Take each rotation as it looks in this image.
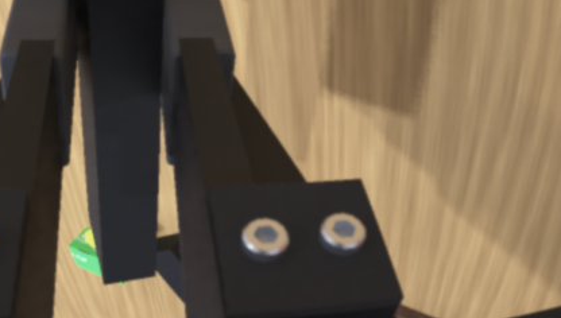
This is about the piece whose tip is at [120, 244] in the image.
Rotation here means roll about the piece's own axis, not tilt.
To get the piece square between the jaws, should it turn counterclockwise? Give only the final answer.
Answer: No
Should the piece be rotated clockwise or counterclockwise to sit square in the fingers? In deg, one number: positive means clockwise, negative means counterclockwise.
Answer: +11
